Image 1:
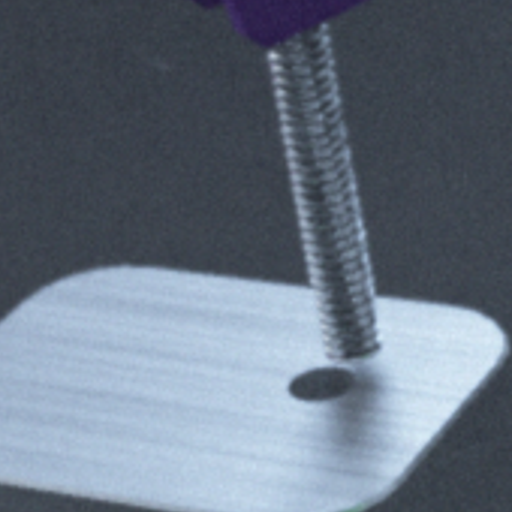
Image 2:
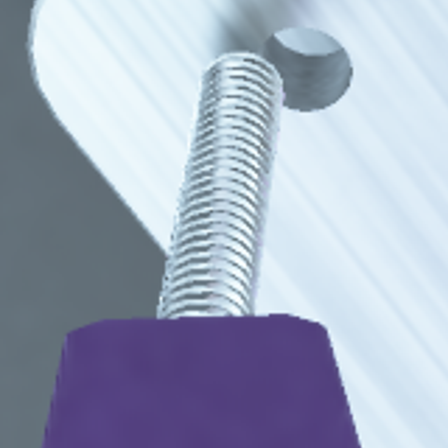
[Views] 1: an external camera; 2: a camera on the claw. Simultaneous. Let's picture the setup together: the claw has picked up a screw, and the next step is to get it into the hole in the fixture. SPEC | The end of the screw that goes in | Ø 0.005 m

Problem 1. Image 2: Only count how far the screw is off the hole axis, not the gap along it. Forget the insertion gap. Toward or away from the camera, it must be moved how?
Toward the camera
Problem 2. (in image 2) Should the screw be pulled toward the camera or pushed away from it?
pulled
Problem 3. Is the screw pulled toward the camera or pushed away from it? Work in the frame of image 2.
pushed
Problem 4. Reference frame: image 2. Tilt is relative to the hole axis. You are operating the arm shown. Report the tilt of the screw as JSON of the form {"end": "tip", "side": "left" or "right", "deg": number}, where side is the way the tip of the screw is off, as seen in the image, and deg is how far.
{"end": "tip", "side": "left", "deg": 2}
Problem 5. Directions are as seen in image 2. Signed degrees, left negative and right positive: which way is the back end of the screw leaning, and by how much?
+2°
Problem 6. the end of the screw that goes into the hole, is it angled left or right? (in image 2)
left
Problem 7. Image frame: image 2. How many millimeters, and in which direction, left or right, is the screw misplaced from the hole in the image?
3 mm, left
